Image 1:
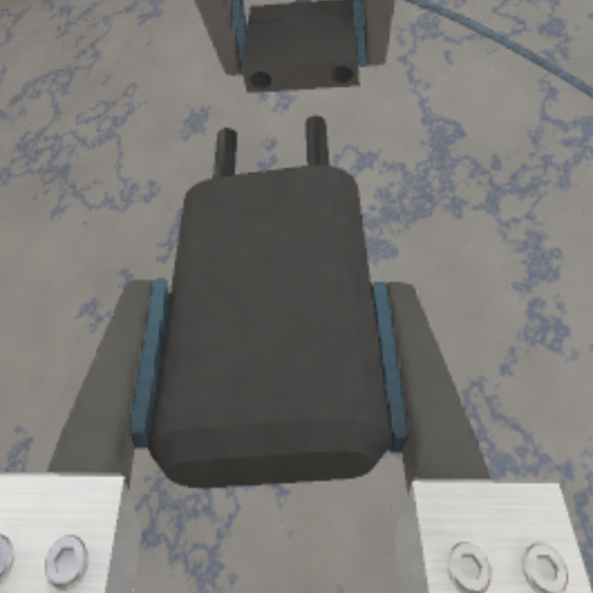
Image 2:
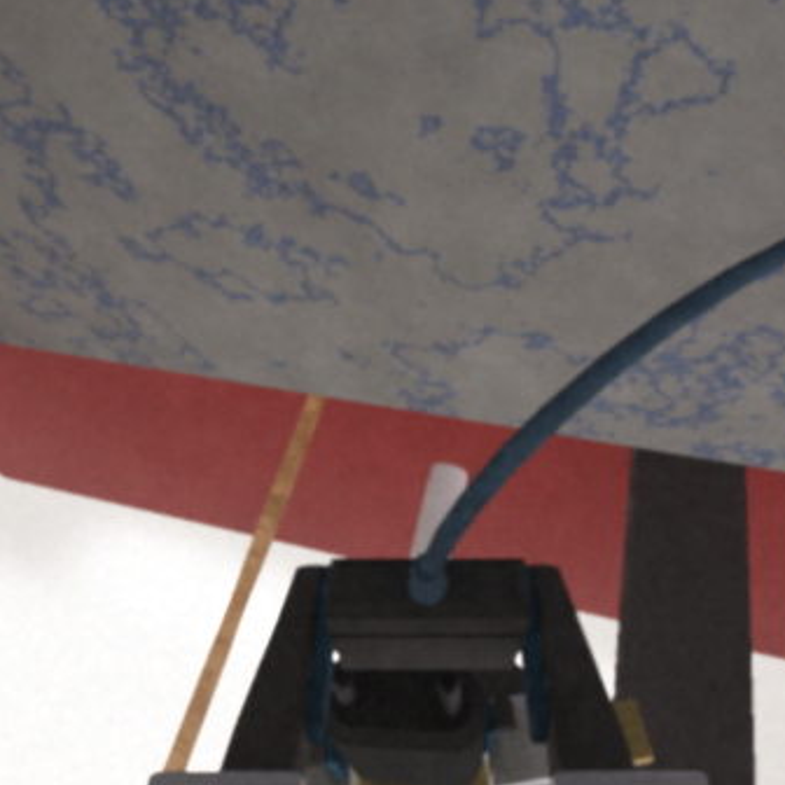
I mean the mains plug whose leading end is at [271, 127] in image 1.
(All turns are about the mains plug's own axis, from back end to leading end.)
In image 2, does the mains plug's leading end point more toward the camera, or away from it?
toward
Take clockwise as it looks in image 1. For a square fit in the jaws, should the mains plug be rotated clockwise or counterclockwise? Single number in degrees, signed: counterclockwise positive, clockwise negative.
-12
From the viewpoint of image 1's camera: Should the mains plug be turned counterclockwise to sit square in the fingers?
no
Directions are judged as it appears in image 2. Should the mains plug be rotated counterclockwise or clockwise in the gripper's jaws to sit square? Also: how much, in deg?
12 degrees counterclockwise
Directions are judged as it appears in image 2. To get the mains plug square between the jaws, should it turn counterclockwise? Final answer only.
yes
